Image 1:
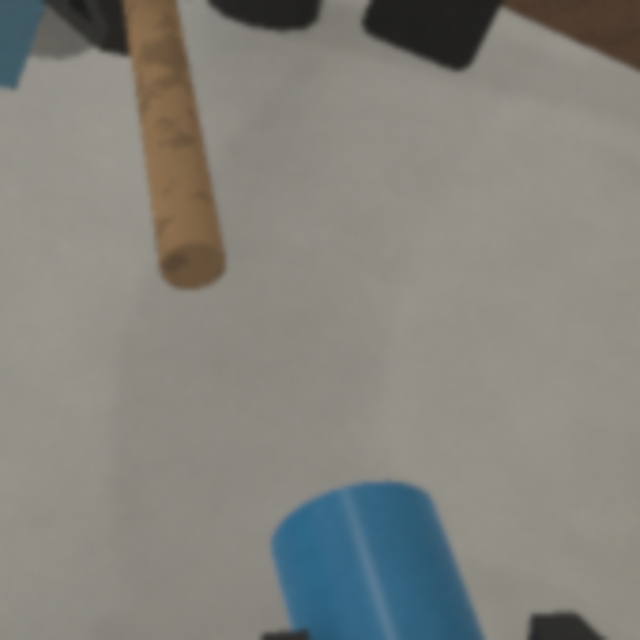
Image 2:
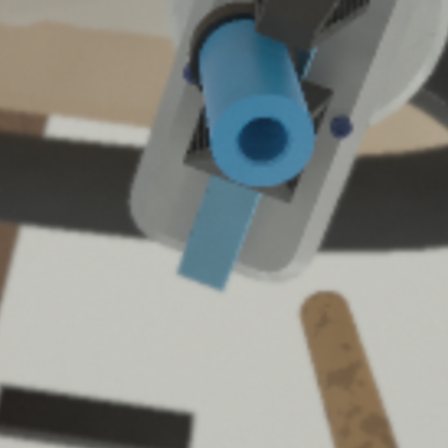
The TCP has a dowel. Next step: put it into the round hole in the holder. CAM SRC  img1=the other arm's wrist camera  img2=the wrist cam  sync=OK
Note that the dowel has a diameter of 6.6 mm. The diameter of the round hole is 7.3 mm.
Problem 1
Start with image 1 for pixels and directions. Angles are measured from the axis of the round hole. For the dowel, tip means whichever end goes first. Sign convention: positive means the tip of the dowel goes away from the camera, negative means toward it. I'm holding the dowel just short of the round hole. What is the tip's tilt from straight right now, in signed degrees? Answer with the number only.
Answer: -2

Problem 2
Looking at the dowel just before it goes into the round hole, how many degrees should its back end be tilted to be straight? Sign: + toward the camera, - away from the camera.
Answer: +2°

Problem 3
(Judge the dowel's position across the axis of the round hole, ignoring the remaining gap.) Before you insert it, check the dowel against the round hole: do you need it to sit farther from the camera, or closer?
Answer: Farther

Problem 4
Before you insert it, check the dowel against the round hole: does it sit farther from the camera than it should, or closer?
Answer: Closer

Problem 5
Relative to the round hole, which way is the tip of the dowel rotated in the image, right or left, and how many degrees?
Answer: Left, 4 degrees

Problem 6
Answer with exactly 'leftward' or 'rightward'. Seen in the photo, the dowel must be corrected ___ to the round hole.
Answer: rightward

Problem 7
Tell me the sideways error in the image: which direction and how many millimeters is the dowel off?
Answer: Left, 8 mm

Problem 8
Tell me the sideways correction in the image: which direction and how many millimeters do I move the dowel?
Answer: Right, 8 mm
